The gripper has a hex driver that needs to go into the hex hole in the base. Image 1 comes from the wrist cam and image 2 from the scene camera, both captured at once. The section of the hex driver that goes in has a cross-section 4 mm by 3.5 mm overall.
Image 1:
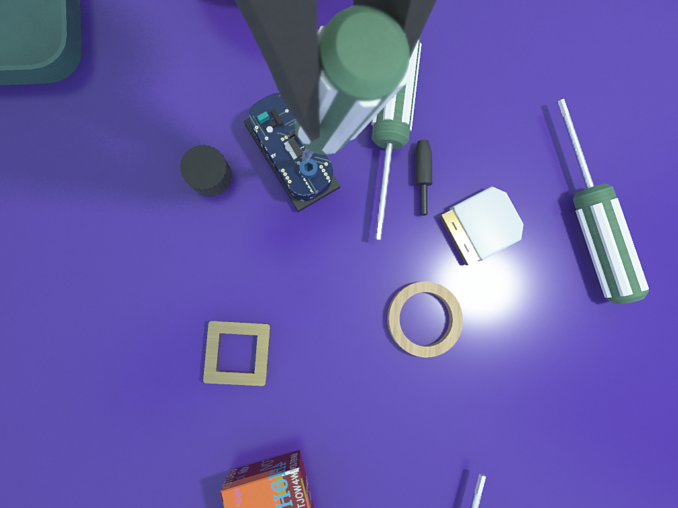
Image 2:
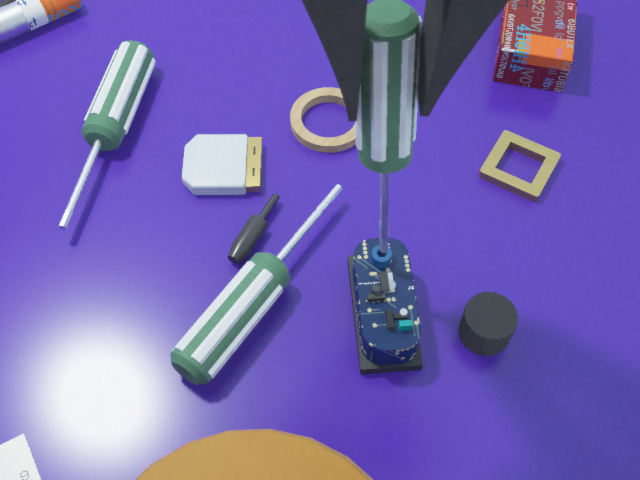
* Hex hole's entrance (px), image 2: x=381, y=252
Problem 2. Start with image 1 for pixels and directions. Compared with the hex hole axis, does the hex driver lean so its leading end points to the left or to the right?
Left
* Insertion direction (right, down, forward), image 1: [-0.07, 0.09, 0.99]
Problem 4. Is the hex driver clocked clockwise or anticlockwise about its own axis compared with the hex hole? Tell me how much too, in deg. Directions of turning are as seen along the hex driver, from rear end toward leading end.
Hard to tell from this view: somewhere between 25° clockwise and 6° anticlockwise. A closer look or another angle would help.
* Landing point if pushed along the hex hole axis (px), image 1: x=305, y=162
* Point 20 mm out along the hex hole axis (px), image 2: x=385, y=228
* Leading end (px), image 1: x=305, y=157
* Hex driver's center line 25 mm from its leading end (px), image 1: x=311, y=146
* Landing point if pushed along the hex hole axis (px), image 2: x=382, y=258
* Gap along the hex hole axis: 6.8 mm
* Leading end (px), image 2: x=384, y=250
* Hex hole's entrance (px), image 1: x=308, y=166
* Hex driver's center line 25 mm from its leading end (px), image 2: x=384, y=211
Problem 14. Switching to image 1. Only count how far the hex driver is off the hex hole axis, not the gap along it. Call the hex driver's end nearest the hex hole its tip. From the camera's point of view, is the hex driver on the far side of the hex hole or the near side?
The far side
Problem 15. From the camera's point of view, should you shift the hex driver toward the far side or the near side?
The near side
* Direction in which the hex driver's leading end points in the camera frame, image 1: [-0.19, -0.02, 0.98]
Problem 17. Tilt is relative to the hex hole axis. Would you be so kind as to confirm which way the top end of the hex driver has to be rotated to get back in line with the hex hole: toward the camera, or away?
Away
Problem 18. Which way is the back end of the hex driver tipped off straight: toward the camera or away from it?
The back end is tipped toward the camera.
